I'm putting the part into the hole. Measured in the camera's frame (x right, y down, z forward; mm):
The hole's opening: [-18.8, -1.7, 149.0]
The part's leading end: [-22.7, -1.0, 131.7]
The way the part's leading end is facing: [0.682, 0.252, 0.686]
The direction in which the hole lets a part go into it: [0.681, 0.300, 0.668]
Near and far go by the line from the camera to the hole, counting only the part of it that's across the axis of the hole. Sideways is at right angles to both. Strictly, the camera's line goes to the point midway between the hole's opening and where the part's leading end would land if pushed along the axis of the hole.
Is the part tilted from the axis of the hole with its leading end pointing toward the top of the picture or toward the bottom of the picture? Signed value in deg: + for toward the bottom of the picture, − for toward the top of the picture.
-2.6
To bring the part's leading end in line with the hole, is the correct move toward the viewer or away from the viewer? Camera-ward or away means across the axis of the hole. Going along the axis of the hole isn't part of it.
away
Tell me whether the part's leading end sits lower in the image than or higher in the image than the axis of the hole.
lower
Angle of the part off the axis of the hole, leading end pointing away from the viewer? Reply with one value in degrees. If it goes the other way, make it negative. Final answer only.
1.3
